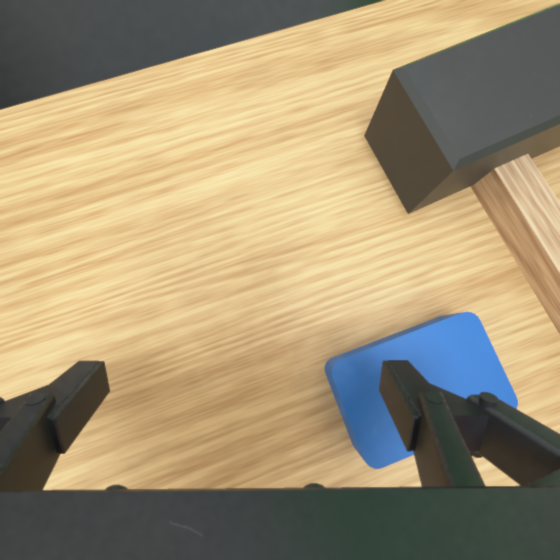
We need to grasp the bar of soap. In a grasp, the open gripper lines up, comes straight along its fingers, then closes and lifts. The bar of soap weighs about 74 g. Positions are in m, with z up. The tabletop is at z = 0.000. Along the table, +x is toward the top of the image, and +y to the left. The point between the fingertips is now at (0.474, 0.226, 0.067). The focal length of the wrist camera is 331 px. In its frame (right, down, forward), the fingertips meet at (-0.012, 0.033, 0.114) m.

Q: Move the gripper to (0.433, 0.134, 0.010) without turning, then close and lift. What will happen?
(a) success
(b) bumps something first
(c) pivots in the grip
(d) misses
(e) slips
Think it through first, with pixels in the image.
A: Open fingertips: (343, 450) and (531, 449)
Their height above the table: 0.010 m
Way in: clear.
The fingers overlap it by 0.013 m from their tips.
They meet a corner or a slope.
That's too steep for friction to hold.
Answer: e

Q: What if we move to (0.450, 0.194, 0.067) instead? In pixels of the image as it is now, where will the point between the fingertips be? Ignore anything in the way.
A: (338, 447)

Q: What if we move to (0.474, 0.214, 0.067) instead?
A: (278, 375)
